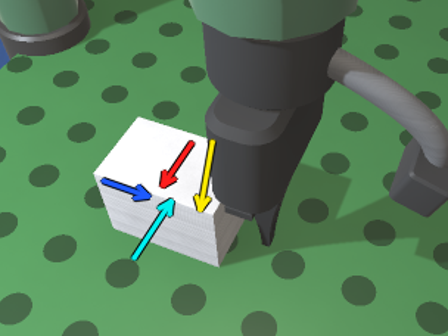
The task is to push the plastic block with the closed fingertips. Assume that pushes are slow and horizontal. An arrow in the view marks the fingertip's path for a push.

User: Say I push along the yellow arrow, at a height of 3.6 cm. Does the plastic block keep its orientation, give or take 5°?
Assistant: No.
